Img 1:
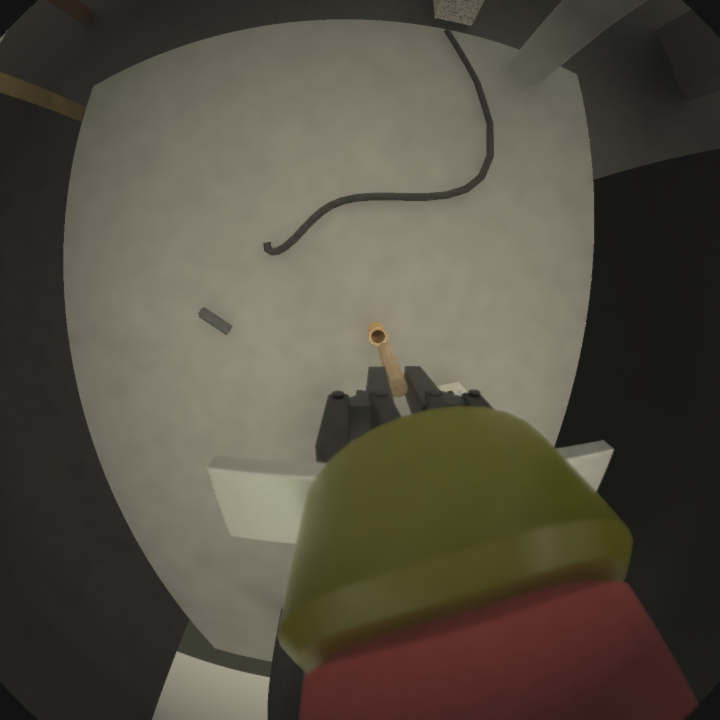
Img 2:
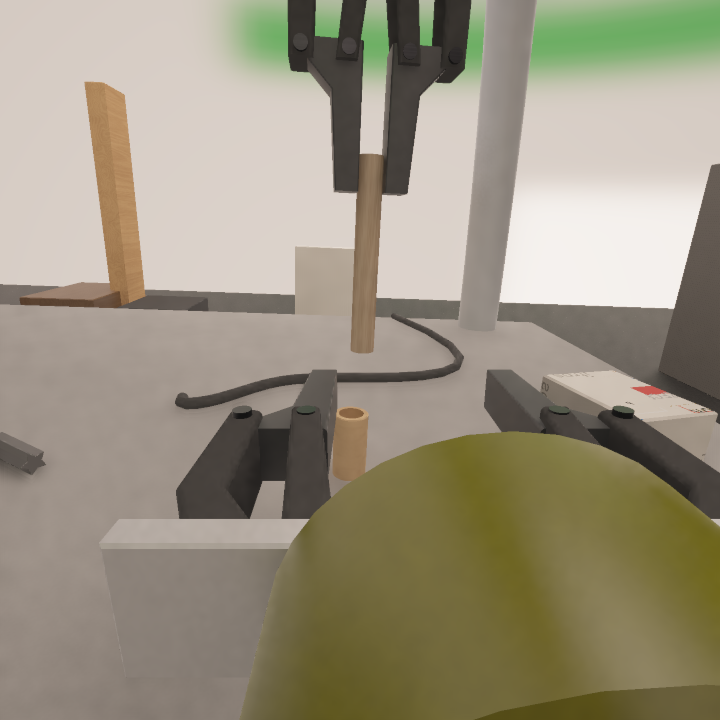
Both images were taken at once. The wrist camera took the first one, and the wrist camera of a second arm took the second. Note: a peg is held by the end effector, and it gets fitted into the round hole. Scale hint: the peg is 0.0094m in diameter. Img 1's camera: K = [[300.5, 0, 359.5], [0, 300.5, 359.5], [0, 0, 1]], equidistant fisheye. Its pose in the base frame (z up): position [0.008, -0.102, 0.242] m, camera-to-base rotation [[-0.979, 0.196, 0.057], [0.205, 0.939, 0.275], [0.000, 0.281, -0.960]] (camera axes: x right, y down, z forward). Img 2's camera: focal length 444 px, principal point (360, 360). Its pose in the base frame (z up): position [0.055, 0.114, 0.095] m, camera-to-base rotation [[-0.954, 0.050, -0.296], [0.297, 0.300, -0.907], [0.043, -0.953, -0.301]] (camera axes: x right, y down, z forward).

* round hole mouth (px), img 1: (378, 336)
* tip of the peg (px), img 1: (384, 348)
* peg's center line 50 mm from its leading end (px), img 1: (392, 372)
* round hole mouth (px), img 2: (351, 413)
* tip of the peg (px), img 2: (362, 350)
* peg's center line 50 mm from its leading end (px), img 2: (368, 221)
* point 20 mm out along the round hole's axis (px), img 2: (353, 369)
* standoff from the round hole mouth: 28.9 mm
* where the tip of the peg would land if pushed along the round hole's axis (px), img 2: (358, 415)
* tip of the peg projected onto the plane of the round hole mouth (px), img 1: (381, 339)
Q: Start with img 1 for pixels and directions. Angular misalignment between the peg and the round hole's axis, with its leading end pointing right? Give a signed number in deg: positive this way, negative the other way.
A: 0
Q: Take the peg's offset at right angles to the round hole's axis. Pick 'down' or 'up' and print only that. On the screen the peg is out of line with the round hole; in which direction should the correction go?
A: up
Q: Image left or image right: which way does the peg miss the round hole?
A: Image right
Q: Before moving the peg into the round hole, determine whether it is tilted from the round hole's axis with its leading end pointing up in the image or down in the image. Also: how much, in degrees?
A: 0 deg
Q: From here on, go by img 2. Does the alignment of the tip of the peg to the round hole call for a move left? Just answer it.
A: yes
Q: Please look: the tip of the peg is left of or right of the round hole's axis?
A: right
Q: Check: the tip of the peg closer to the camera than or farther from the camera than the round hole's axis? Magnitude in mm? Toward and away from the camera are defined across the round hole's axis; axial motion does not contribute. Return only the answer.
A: closer, 2.1 mm
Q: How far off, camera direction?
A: 2.1 mm too close to the camera.
